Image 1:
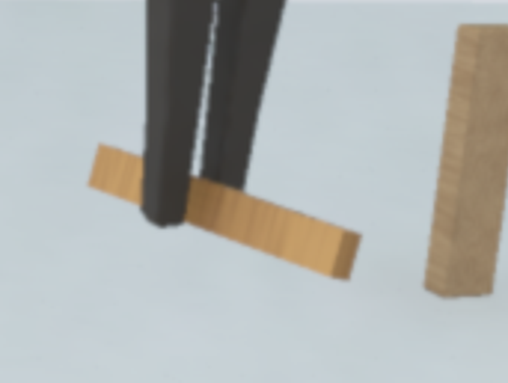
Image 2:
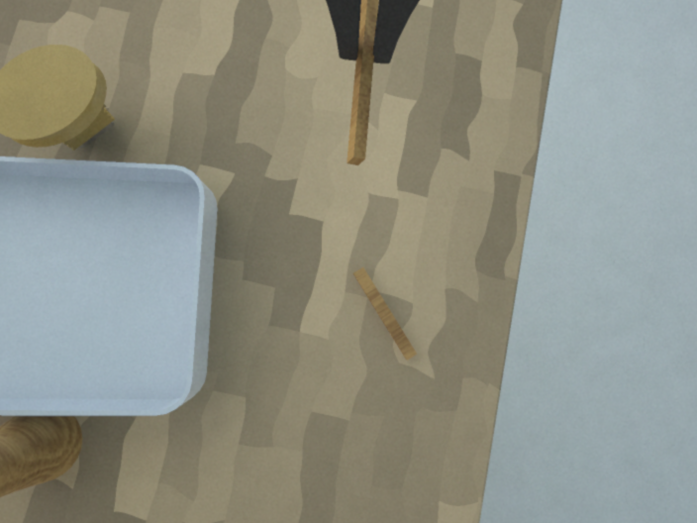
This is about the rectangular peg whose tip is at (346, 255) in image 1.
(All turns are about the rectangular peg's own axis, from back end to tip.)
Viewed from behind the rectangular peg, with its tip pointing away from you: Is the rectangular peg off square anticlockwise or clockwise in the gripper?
anticlockwise
